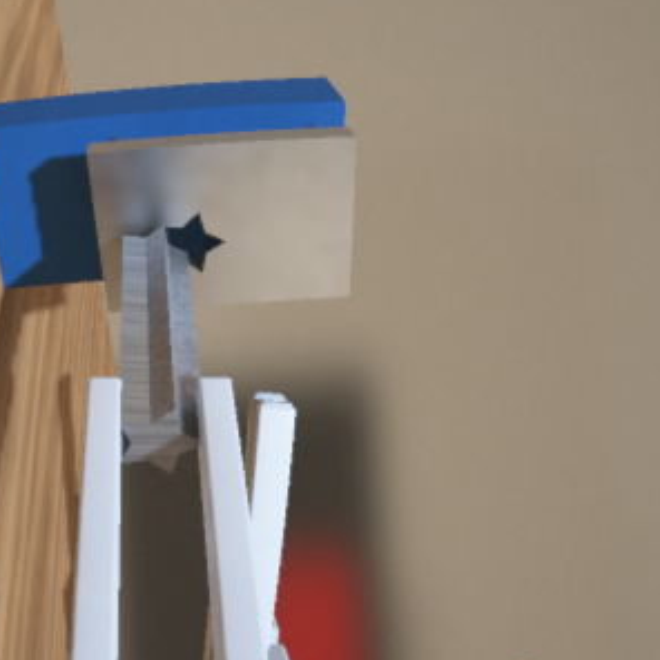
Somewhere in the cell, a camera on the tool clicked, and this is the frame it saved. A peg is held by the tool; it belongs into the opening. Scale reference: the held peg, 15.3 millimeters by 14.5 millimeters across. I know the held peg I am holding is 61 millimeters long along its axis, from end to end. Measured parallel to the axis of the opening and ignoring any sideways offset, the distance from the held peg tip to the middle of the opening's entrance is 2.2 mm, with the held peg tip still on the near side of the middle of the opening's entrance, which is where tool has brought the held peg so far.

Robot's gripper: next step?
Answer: Tilt the peg's rear end 3.0 deg closer to the camera, pivoting on its tip. Roll it 5.6 deg counterclockwise, as seen from its rear end. Move the peg 0.009 m right and 0.001 m closer to the camera. Then slide it straight in.
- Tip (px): [151, 253]
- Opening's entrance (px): [189, 243]
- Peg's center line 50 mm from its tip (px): [156, 400]
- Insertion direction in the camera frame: [0.02, -0.58, 0.81]
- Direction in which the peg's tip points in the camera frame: [0.00, -0.62, 0.78]
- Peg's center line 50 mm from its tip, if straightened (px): [151, 388]
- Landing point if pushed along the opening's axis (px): [151, 249]
